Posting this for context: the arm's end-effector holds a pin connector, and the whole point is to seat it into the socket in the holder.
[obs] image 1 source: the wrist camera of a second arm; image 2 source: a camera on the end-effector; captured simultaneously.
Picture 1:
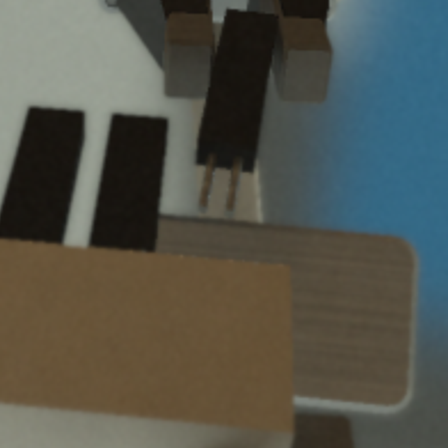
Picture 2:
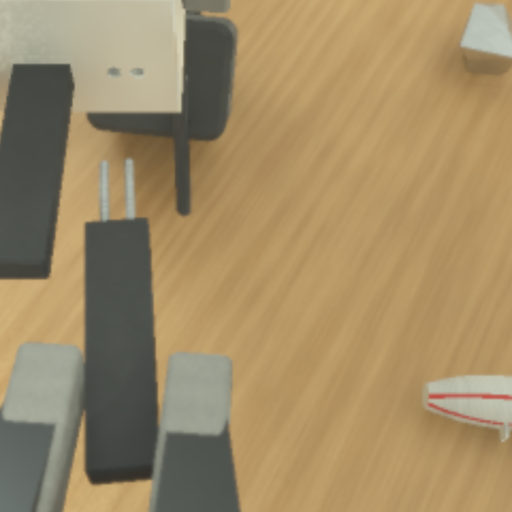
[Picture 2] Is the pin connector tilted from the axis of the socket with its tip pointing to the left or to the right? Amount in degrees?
5° left

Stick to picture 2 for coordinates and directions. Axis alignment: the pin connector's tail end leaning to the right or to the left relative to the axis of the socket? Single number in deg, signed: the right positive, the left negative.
5

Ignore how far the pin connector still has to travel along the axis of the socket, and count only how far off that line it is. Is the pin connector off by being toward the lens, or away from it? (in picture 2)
Away from the lens, 1.7 mm.

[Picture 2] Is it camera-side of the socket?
No.
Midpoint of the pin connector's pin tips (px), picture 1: x=215, y=211
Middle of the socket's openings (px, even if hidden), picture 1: x=214, y=312
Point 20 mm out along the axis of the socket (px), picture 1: x=221, y=158
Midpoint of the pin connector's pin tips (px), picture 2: x=116, y=162
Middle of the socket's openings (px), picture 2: x=125, y=72
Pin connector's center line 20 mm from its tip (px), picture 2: x=120, y=345
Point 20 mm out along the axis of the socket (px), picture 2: x=111, y=233
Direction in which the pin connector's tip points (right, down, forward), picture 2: [-0.09, -0.81, 0.58]
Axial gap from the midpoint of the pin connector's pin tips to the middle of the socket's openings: 10.6 mm
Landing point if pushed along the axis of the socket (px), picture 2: x=123, y=82
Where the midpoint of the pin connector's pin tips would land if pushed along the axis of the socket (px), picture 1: x=210, y=299

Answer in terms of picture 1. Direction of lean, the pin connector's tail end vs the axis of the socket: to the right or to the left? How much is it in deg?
5° right

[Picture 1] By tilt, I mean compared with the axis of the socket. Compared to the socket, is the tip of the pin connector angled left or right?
Left.

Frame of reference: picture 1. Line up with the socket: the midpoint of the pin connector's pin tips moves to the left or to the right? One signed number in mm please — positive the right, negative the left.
0.3

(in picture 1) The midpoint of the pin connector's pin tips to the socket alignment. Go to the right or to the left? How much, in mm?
0.3 mm right
